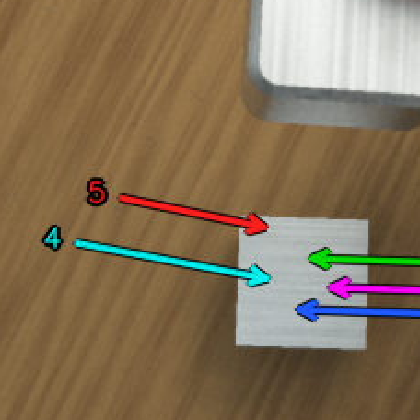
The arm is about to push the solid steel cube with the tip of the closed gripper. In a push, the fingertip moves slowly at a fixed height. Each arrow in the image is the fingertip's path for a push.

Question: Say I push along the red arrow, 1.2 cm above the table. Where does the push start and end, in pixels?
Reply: From (121, 198) to (263, 227)

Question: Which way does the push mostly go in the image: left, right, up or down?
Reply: right

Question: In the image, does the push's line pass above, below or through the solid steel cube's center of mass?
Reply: Above it

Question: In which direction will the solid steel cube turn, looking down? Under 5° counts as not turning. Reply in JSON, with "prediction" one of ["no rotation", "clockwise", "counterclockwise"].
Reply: {"prediction": "clockwise"}
